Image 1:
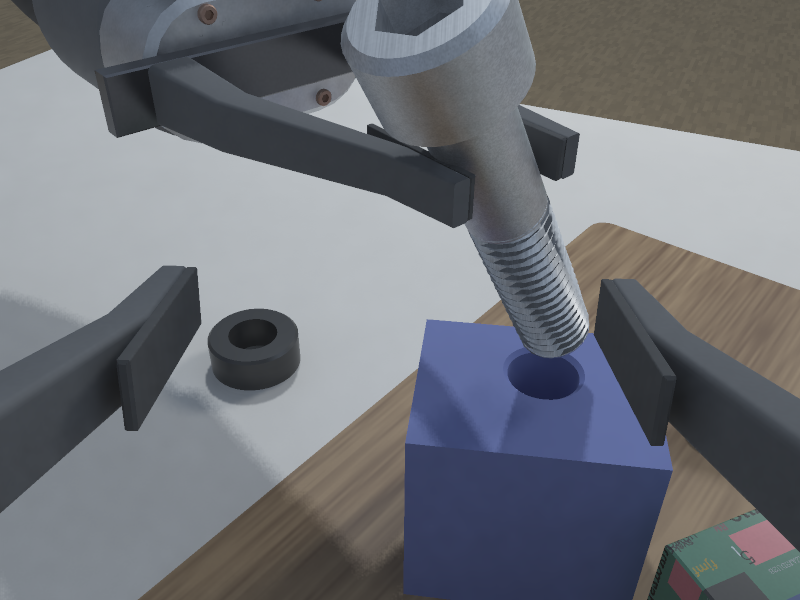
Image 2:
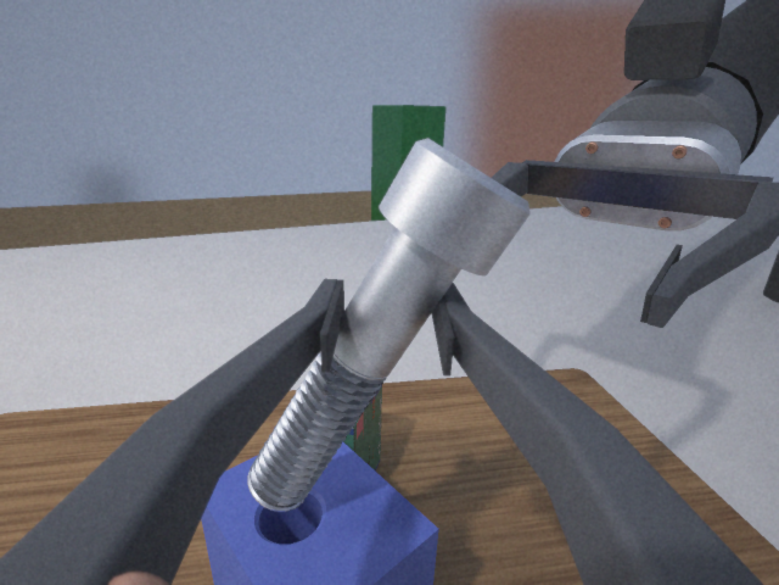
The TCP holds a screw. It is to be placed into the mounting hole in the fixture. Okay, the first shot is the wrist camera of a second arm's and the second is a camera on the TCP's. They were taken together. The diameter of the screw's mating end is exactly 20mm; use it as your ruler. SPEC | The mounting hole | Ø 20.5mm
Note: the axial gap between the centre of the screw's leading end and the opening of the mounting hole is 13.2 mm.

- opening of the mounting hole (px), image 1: [543, 371]
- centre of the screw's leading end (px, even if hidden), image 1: [554, 328]
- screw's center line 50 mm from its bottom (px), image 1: [510, 220]
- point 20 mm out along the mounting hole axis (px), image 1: [552, 316]
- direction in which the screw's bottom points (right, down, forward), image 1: [0.36, 0.52, 0.77]
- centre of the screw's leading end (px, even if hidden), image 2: [276, 484]
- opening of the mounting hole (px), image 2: [290, 512]
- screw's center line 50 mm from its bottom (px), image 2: [351, 367]
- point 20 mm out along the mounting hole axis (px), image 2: [286, 466]
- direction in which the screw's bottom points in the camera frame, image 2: [-0.50, 0.80, 0.33]
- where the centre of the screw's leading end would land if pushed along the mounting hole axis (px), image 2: [279, 515]
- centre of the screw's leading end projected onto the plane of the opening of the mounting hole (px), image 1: [549, 364]

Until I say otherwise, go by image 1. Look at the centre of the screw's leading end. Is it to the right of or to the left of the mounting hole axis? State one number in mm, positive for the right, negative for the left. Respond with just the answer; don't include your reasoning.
1.2

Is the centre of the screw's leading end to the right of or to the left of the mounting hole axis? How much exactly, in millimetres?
right, 1.2 mm

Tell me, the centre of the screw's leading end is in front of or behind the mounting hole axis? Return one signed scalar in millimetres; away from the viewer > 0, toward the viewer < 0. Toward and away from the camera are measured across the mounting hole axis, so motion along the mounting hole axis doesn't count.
3.4

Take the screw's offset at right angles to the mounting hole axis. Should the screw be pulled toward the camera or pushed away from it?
pulled
